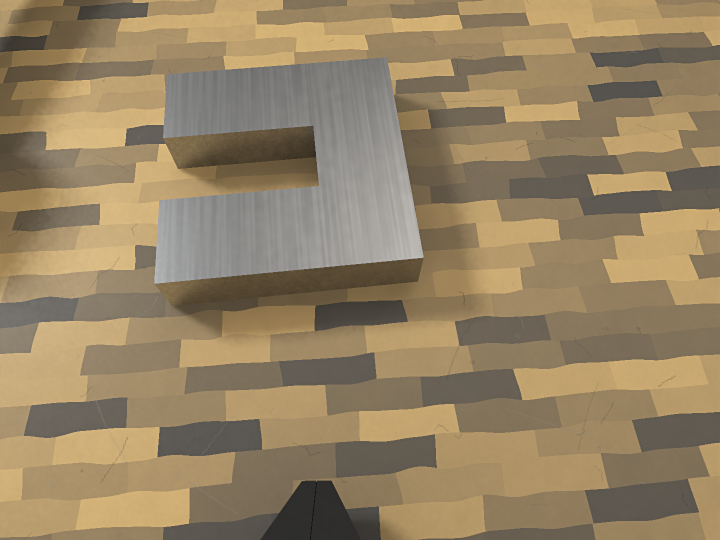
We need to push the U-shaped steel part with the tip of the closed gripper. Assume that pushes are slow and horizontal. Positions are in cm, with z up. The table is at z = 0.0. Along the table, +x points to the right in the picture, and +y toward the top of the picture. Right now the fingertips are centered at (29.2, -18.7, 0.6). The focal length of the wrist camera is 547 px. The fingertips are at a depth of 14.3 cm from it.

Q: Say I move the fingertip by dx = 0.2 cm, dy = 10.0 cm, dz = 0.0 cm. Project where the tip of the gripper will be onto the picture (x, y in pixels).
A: (334, 182)

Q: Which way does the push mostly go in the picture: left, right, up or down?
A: up

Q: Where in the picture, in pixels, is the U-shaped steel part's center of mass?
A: (296, 172)

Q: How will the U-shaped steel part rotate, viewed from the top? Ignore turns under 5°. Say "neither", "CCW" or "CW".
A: CCW
